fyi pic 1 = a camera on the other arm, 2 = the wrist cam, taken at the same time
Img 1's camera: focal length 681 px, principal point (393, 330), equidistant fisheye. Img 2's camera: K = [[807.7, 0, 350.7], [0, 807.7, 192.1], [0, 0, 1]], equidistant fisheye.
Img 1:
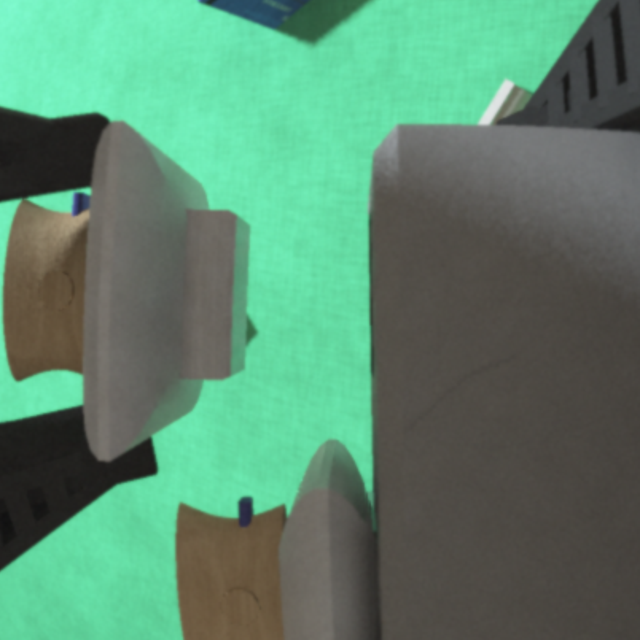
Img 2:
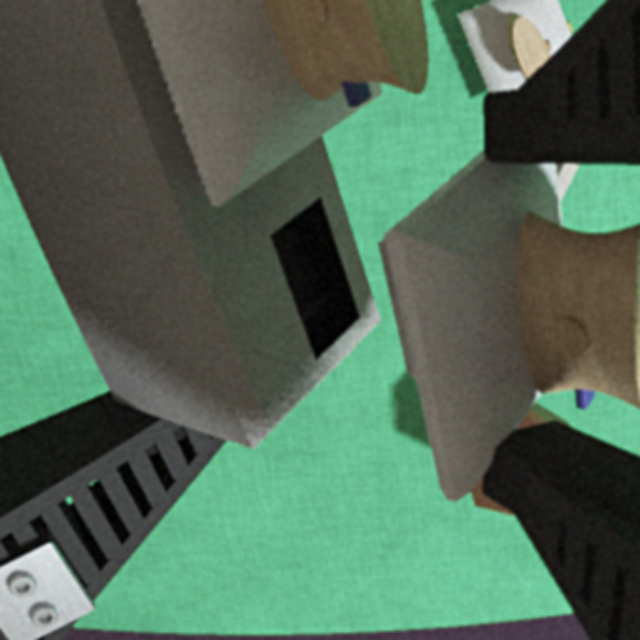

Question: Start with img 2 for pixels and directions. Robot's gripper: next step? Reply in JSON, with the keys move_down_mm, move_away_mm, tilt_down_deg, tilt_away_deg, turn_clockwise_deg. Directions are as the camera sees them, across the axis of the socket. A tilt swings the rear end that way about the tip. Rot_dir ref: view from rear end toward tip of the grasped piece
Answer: {"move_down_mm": 0.1, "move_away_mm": -0.1, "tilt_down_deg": -2, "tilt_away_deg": -2, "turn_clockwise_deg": -2}

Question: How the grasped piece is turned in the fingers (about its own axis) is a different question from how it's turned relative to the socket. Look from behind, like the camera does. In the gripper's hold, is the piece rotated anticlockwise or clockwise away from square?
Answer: It's rotated anticlockwise by 22 degrees.

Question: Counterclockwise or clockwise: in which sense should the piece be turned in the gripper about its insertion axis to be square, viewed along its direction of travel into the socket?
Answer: Clockwise
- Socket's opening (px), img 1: (370, 293)
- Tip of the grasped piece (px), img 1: (240, 296)
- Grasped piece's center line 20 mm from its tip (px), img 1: (103, 292)
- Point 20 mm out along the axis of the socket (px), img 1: (223, 296)
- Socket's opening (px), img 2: (318, 279)
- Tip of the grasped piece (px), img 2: (414, 289)
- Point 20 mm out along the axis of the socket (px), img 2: (428, 291)
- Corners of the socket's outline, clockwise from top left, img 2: (269, 235), (320, 196), (360, 317), (316, 361)
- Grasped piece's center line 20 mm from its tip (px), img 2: (547, 309)
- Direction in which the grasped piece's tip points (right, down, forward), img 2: [-0.79, -0.06, 0.61]
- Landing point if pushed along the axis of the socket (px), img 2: (318, 279)
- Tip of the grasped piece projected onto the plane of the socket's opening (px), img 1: (370, 294)

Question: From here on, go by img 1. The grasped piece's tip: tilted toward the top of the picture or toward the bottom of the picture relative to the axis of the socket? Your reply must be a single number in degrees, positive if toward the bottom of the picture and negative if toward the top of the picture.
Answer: 3

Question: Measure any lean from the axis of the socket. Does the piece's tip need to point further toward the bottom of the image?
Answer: No
